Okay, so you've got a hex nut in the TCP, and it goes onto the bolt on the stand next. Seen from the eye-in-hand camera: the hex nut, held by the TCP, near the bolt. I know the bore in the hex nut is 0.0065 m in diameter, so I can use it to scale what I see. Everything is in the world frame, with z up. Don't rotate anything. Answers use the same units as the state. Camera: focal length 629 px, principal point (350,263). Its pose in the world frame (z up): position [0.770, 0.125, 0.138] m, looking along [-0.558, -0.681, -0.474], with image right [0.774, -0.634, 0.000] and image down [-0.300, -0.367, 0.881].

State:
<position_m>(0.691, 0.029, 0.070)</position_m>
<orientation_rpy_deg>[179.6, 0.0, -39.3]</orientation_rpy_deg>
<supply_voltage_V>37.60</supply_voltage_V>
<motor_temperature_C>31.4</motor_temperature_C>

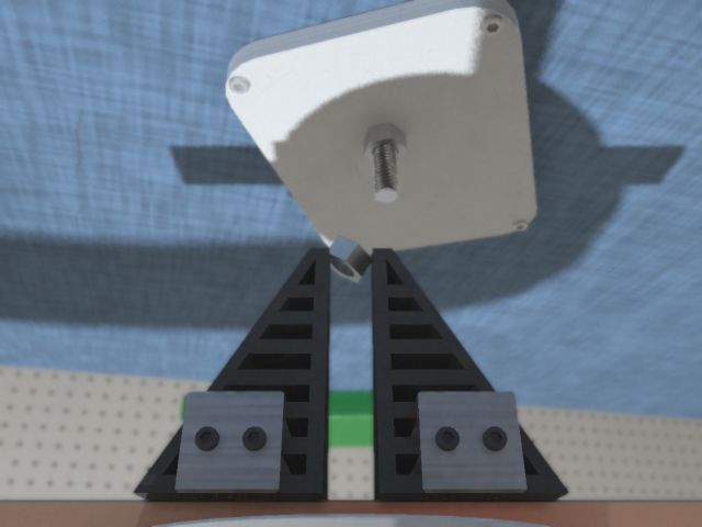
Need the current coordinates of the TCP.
(0.691, 0.029, 0.070)

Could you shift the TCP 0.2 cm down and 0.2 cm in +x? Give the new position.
(0.693, 0.029, 0.068)

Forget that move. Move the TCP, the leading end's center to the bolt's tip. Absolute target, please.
(0.697, 0.024, 0.055)
